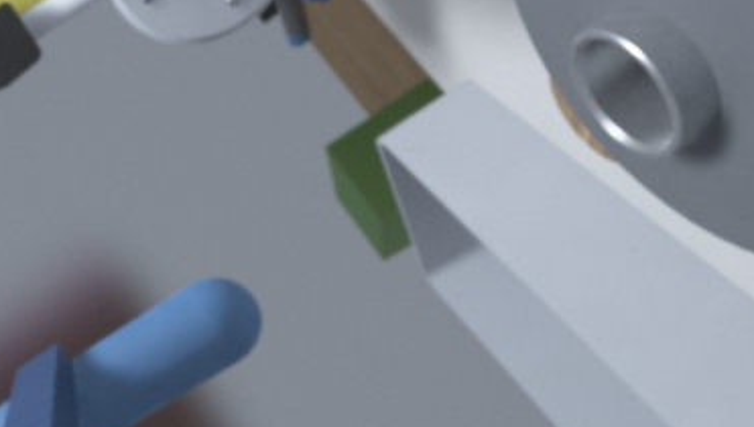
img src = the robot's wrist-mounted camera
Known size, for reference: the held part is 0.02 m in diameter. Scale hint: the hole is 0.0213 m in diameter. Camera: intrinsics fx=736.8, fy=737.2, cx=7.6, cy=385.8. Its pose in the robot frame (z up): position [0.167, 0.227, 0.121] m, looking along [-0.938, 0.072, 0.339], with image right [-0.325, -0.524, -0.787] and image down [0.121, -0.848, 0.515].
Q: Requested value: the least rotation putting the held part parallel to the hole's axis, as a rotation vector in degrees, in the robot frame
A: [0, 0, 0]
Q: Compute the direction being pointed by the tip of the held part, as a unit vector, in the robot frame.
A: [0.00, 0.00, -1.00]
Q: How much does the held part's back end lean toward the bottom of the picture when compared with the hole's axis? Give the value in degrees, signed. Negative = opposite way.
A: 0
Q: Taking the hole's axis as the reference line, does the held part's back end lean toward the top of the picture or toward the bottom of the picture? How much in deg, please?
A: 0 degrees
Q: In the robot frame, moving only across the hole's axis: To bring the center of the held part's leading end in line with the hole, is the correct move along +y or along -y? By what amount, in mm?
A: 3.6 mm -y
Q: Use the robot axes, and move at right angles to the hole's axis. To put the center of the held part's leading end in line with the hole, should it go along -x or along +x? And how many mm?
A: 7.4 mm +x
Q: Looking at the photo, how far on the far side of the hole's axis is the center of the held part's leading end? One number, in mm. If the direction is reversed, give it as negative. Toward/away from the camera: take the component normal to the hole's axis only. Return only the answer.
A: 7.4
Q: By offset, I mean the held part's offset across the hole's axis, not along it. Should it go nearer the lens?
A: Yes
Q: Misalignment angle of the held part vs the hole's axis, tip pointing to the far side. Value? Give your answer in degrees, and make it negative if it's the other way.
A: 0
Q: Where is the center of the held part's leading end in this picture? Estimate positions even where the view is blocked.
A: (254, 298)
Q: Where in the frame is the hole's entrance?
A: (620, 97)
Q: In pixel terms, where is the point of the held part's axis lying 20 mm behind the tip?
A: (173, 348)
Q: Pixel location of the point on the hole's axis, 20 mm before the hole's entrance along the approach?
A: (503, 168)
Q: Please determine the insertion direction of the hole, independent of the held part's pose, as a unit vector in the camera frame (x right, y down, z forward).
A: [0.79, -0.52, -0.34]
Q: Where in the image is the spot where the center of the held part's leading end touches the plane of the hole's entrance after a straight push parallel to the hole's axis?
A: (590, 91)
